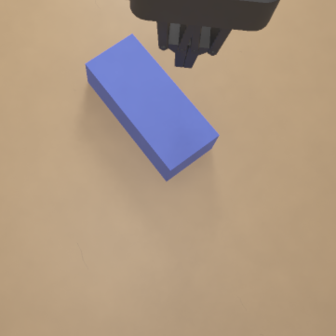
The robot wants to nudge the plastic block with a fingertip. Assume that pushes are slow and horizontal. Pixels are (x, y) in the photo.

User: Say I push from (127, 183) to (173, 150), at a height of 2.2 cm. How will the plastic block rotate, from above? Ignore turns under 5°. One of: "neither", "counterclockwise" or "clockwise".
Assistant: counterclockwise
